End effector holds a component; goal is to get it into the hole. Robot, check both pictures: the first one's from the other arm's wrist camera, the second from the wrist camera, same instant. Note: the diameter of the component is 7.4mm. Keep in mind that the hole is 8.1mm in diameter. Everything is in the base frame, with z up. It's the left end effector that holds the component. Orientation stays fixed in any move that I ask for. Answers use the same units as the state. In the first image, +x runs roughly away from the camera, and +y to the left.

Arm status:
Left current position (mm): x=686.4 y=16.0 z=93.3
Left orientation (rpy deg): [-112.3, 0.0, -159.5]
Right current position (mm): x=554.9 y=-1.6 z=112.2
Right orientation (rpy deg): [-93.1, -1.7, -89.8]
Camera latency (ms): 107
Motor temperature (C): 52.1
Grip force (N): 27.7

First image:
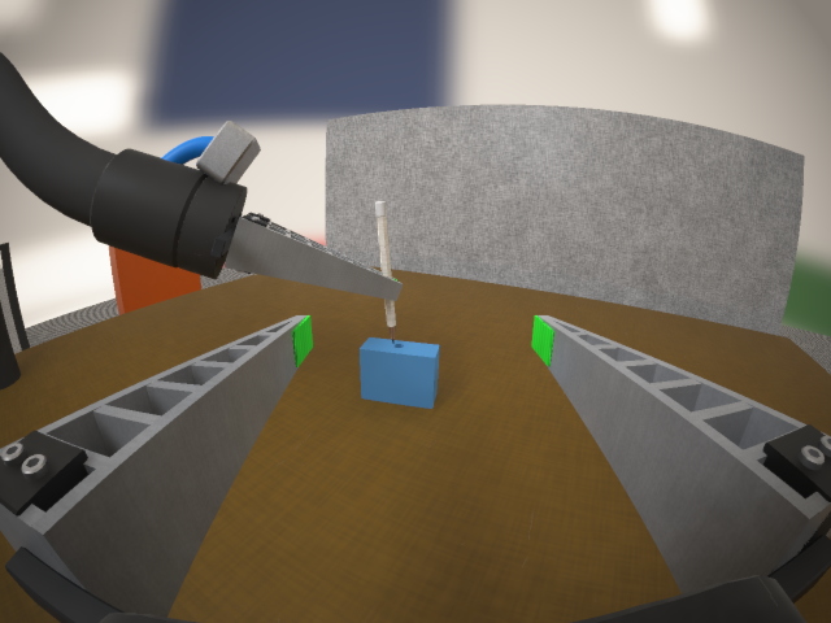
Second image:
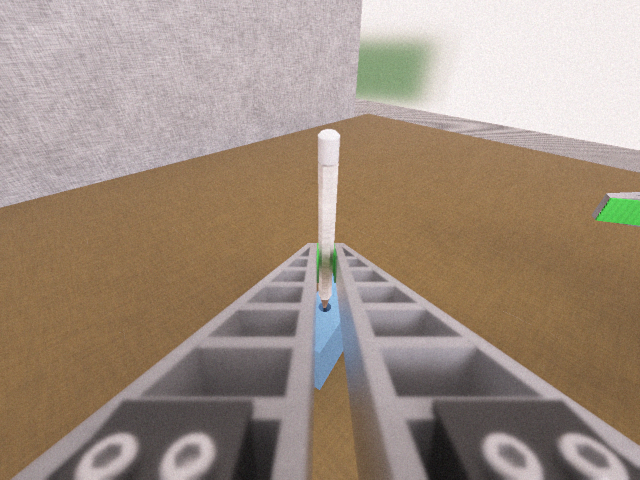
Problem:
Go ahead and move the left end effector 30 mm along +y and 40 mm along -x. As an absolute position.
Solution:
x=646.4 y=46.0 z=93.3
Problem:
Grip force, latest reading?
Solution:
27.7 N
